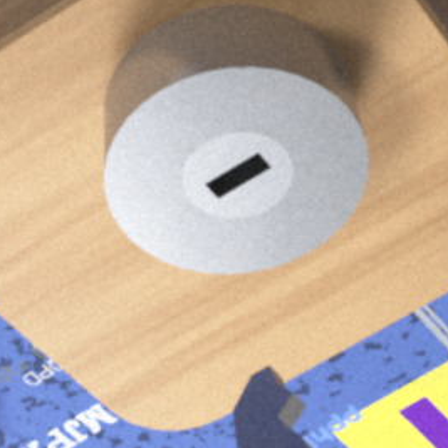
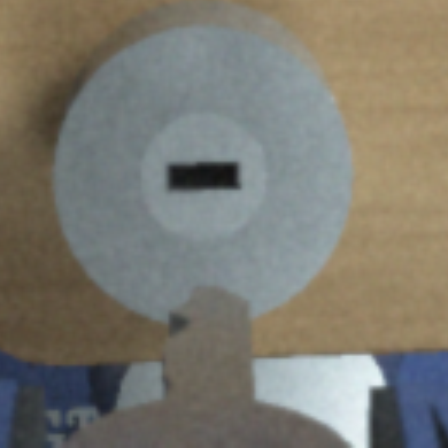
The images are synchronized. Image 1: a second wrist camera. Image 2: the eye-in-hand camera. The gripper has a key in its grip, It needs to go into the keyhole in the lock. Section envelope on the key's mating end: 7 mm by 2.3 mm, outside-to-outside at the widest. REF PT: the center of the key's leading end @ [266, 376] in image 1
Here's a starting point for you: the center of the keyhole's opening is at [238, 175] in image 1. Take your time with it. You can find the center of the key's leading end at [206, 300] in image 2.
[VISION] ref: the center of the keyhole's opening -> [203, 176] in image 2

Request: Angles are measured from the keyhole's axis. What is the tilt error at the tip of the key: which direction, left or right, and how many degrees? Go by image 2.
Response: Right, 2°

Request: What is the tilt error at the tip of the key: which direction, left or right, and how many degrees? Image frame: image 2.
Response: Right, 2°

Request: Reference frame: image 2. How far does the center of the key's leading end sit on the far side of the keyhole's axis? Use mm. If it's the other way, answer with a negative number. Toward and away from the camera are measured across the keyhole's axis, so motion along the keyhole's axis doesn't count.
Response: 0.3

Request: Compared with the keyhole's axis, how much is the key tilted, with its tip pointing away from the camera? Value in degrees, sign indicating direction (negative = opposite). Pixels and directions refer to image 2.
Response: -1

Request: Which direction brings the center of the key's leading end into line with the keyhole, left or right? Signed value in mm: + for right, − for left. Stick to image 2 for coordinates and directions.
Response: 0.5

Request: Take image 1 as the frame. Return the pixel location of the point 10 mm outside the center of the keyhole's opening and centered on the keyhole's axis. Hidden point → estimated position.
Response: [245, 233]

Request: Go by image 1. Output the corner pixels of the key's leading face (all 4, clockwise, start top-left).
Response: [251, 375], [269, 364], [282, 378], [263, 388]

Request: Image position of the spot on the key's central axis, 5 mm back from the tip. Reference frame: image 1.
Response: [272, 416]

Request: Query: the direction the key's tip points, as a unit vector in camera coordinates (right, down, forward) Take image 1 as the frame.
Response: [-0.14, -0.48, 0.87]

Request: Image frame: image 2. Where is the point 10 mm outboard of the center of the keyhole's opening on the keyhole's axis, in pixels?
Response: [206, 209]

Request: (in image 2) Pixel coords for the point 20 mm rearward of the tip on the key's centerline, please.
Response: [206, 418]

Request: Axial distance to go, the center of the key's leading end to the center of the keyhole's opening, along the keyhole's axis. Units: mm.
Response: 31.3 mm

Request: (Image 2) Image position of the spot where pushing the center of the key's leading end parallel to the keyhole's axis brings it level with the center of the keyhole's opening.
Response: [198, 180]

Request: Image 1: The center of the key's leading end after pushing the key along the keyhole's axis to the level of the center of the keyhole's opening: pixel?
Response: [239, 171]
